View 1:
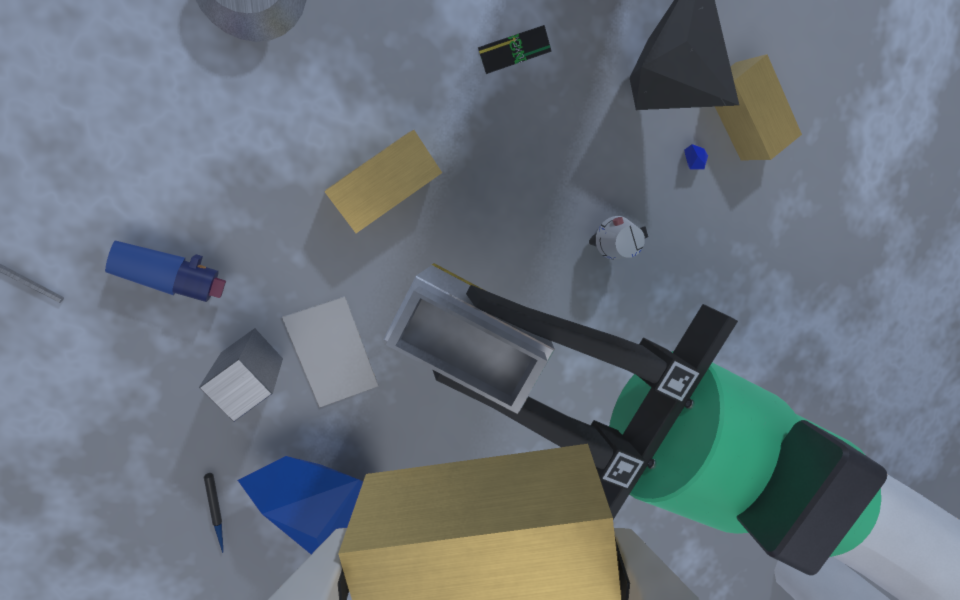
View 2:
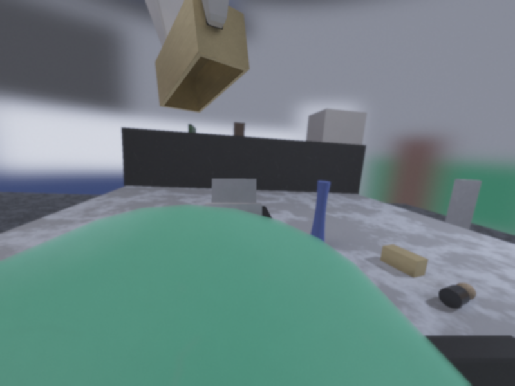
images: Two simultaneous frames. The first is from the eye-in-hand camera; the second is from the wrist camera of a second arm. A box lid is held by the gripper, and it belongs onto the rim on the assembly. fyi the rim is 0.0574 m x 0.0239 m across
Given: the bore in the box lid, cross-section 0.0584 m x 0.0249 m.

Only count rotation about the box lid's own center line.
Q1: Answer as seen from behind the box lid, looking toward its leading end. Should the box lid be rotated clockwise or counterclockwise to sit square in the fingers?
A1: clockwise

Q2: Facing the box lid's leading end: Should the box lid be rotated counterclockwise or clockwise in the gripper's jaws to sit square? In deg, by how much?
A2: counterclockwise, 9°

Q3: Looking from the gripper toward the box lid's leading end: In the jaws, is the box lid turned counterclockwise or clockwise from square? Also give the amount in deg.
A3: counterclockwise, 9°
